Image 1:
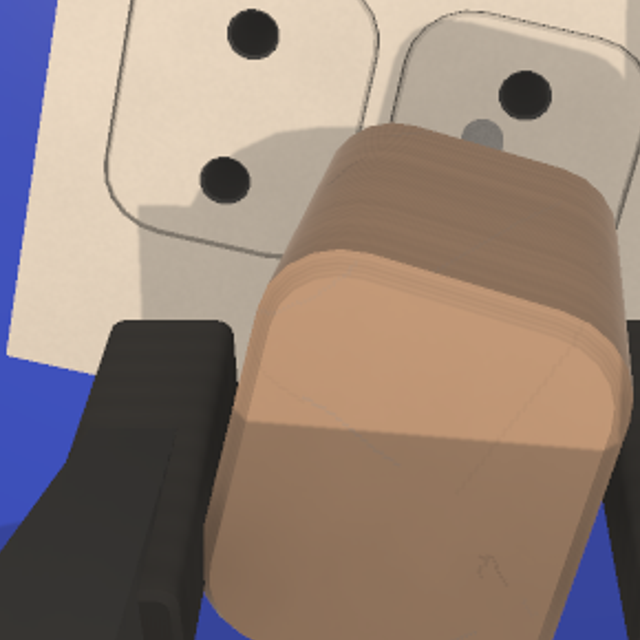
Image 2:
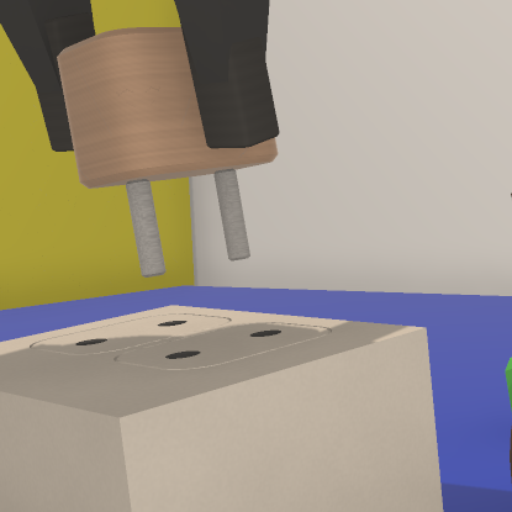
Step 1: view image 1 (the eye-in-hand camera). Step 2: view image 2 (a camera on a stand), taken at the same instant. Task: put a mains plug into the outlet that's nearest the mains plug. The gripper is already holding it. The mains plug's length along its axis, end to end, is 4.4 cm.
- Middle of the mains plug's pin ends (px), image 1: [459, 217]
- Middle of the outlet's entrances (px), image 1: [506, 168]
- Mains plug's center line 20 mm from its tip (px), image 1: [439, 316]
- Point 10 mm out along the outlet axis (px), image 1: [509, 206]
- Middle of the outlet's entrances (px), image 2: [225, 343]
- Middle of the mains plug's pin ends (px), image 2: [198, 267]
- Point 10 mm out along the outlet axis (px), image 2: [219, 292]
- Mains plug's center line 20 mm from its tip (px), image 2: [180, 164]
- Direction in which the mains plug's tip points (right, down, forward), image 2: [0.15, 0.99, 0.07]
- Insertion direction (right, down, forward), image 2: [0.08, 0.99, 0.12]
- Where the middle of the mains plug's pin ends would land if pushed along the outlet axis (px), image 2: [207, 341]
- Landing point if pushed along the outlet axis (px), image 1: [460, 160]
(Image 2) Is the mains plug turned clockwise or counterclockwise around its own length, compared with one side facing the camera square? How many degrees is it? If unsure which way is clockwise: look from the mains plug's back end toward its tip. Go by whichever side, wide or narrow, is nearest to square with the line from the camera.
32° counterclockwise
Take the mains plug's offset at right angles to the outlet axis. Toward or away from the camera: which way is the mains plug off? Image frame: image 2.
Away from the camera
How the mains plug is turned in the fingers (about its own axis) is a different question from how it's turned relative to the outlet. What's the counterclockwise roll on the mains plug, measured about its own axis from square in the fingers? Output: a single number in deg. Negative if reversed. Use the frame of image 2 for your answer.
-14
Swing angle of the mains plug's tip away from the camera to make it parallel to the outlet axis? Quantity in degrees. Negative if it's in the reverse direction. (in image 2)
4
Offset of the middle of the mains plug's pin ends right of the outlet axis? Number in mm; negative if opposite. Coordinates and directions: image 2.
-3.3
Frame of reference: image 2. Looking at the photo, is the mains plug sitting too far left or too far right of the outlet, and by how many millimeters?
Too far left, 3.3 mm
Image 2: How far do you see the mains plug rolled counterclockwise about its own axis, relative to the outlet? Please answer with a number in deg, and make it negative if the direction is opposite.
-2
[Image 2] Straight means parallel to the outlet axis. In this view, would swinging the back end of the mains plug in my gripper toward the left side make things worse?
Yes
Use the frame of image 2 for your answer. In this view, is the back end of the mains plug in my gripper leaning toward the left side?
Yes
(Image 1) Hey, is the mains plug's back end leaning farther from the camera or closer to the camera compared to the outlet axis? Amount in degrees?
1° closer
